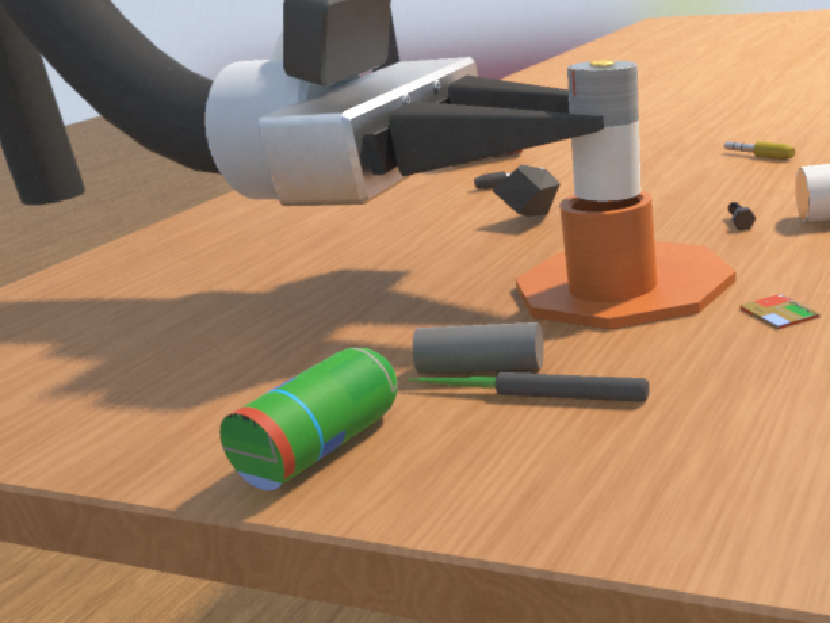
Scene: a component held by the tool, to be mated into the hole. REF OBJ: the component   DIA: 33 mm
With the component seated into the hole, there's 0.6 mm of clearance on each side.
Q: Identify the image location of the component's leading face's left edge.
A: (574, 194)
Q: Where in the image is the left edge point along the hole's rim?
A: (571, 203)
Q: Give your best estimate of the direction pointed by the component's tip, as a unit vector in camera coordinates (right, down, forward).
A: [0.04, 0.91, 0.42]
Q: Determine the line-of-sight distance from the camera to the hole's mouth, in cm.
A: 49.0 cm
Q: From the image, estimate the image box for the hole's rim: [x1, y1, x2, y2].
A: [571, 190, 639, 210]
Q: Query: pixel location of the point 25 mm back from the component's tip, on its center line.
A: (605, 142)
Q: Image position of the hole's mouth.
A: (605, 200)
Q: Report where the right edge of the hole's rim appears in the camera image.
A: (639, 197)
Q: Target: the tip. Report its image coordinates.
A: (607, 192)
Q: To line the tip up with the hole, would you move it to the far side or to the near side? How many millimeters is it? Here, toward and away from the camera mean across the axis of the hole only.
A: Unclear from this view: somewhere between 9.0 mm to the near side and 1.0 mm to the far side. A closer look or another angle would help.
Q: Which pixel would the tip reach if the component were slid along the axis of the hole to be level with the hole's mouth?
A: (608, 198)
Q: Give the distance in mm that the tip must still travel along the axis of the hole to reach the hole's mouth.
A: 2.9 mm
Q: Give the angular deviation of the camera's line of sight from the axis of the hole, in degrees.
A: 74
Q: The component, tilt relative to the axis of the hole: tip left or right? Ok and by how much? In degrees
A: 3° left
